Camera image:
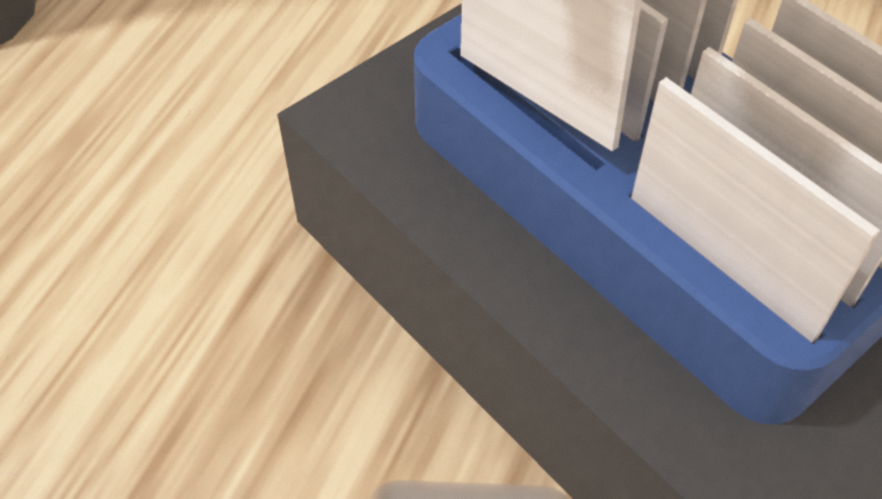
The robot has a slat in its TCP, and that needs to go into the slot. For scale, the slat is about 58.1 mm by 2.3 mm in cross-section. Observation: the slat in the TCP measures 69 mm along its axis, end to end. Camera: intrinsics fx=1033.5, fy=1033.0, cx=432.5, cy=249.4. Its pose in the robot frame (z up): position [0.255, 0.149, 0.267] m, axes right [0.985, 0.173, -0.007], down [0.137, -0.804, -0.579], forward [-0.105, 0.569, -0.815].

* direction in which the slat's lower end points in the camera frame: [0.00, 0.72, 0.69]
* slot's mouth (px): (524, 104)
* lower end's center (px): (535, 99)
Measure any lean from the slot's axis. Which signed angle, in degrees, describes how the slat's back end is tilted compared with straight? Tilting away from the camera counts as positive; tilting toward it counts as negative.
+11°
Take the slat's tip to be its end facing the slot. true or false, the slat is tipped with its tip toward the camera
true
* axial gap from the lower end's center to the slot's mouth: 6 mm
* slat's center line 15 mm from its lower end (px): (539, 52)
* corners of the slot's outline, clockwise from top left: (449, 51), (458, 46), (605, 162), (596, 169)
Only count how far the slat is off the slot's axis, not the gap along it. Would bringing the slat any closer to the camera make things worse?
Yes
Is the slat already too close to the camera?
Yes
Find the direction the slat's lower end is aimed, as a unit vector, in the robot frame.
[0.02, -0.18, -0.98]
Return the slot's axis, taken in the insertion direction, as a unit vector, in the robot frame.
[0.00, 0.00, -1.00]
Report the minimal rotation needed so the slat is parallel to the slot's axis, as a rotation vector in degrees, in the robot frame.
[11, 1, 0]
